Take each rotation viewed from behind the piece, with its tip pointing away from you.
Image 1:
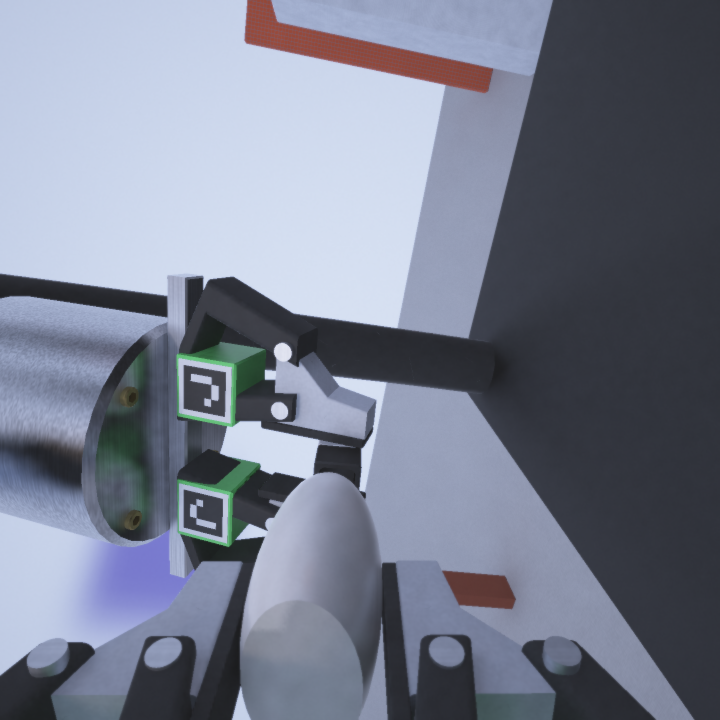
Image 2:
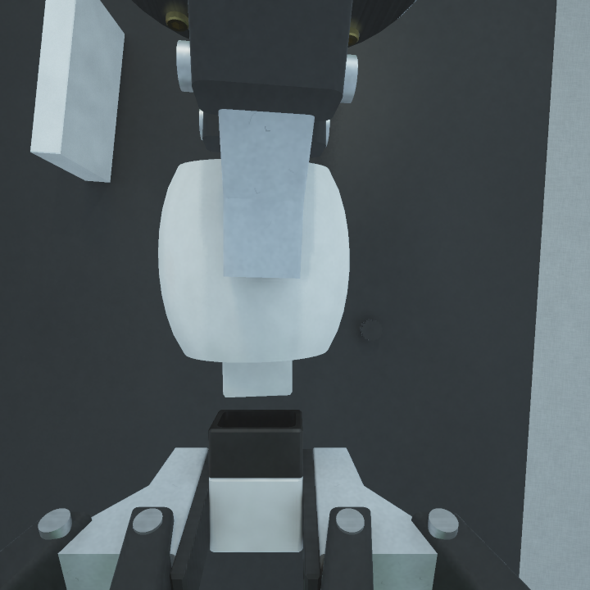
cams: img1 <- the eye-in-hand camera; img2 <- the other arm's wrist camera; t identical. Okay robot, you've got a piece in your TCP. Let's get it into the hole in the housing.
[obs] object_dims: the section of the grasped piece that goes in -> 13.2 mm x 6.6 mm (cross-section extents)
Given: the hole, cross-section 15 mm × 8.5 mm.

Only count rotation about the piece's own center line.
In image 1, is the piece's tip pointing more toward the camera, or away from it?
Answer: Away
